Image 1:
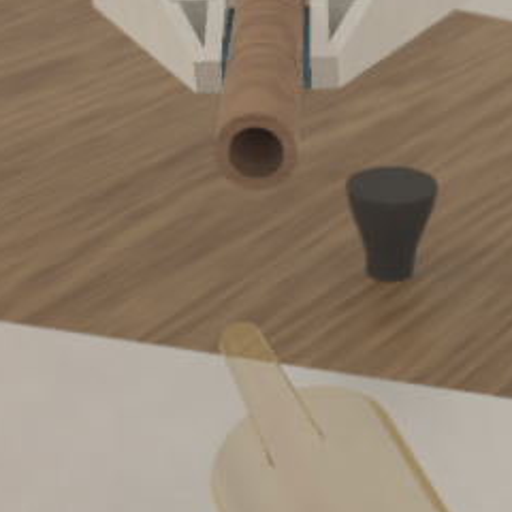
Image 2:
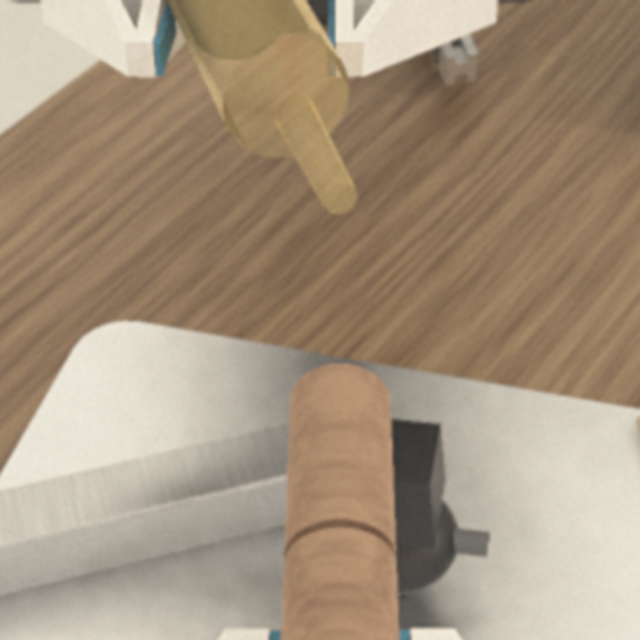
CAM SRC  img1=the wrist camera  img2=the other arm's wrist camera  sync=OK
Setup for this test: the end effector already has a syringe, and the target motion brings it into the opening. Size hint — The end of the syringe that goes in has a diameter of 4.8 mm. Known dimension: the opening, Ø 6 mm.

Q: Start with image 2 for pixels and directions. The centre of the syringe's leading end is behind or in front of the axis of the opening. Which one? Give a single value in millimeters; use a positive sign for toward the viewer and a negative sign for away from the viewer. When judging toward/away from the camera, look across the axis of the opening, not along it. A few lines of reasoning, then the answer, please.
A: Image 2: tip at (340, 199), opening at (339, 402)
Image 1: tip at (240, 340), opening at (256, 153)
Let g be the gap along the axis, d the offset away from image 2's camera, and s the offset to the right in image 2
s ≈ 0.0 mm
In image 2 it looks 21.7 mm out along the axis: 0.67 g - 0.74 d = 21.7
In image 1 it looks 16.4 mm out along the axis: 0.45 g + 0.88 d + 0.15 s = 16.4
Solving: g = 33.9 mm, d = 1.3 mm
So: -1.3

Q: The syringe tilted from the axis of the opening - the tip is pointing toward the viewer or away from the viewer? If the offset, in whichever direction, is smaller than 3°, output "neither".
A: neither
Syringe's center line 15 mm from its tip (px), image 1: (287, 431)
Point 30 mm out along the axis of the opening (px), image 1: (241, 302)
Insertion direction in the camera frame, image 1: [-0.02, -0.62, 0.79]
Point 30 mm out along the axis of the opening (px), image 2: (339, 208)
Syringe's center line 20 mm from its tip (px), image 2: (287, 101)
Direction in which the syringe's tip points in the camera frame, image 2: [0.31, 0.73, -0.61]
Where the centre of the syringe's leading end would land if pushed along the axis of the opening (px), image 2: (340, 414)
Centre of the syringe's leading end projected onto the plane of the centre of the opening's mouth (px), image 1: (256, 165)
